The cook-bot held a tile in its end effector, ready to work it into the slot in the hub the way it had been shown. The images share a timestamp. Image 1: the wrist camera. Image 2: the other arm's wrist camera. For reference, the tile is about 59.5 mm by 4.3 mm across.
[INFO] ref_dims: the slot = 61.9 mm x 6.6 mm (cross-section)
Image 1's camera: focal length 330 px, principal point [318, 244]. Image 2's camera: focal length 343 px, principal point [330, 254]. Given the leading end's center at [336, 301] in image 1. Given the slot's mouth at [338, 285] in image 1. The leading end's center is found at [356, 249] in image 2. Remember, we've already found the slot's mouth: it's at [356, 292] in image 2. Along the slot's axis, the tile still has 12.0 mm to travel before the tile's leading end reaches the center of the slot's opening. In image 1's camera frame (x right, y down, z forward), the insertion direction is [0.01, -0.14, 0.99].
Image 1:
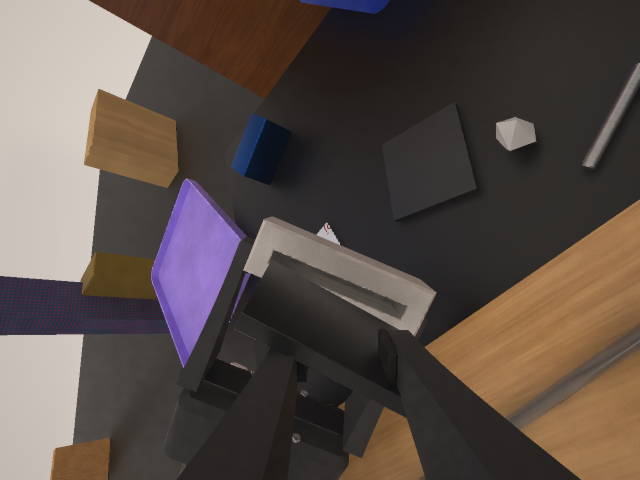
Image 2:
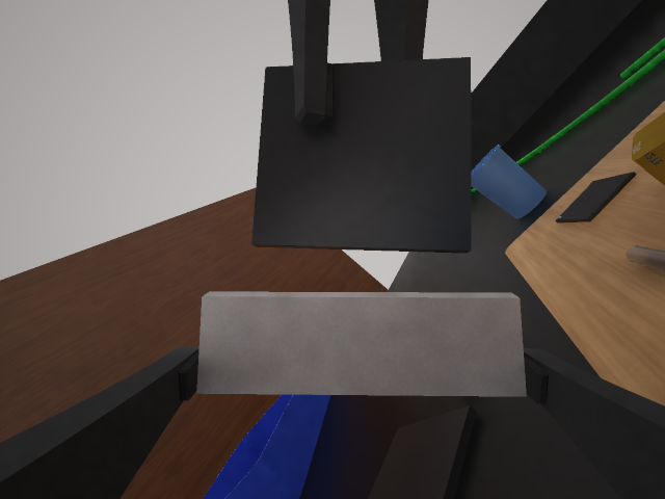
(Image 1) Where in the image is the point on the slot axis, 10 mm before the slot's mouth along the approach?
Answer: [339, 292]
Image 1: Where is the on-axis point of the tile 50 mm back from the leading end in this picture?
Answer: [352, 370]
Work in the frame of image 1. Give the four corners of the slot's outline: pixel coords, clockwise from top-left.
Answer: [273, 250], [407, 306], [400, 320], [267, 264]
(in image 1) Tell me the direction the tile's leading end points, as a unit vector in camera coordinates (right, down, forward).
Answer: [-0.02, -0.17, 0.99]
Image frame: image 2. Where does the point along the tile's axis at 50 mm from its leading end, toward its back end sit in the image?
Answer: [363, 81]
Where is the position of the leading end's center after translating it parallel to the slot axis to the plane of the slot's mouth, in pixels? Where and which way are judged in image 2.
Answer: [357, 292]
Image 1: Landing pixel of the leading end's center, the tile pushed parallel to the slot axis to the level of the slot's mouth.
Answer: [335, 292]
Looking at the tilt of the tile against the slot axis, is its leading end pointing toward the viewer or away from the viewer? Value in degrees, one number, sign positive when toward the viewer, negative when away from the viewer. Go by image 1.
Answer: +2
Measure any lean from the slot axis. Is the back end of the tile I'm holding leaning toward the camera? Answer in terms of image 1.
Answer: No.
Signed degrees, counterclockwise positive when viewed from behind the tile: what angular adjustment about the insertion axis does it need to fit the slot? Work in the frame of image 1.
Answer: +7
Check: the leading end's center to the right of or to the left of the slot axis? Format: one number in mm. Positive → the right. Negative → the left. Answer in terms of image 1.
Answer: -2
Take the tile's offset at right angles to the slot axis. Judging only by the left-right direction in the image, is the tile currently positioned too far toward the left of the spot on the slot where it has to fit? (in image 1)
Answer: Yes
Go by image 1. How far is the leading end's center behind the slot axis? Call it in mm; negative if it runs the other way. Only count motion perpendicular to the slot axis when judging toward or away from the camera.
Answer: +3
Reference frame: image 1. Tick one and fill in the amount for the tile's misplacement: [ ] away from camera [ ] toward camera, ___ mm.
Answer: Away from camera, 3 mm
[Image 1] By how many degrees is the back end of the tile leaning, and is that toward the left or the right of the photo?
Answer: 2°, toward the right.
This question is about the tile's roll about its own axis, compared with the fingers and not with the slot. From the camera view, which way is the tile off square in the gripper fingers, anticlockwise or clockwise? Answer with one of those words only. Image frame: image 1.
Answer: clockwise
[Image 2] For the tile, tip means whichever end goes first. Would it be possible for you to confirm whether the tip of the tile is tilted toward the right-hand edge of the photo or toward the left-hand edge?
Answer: It is tilted toward the left-hand edge.
